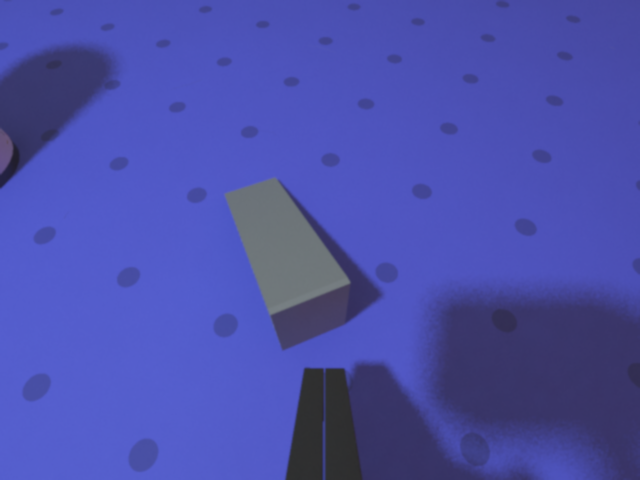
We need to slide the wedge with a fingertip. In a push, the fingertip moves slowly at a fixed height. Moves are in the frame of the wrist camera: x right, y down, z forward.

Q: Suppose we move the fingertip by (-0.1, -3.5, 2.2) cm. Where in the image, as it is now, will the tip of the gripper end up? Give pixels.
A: (321, 262)

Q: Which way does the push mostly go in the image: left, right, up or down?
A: up

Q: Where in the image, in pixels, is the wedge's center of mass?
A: (285, 261)

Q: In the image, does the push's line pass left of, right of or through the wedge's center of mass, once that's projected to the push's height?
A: Right of it

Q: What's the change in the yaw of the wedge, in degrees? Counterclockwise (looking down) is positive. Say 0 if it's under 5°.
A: 11

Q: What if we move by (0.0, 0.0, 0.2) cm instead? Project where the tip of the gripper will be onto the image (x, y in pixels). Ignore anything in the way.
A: (324, 401)

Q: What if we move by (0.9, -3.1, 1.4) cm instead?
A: (355, 278)
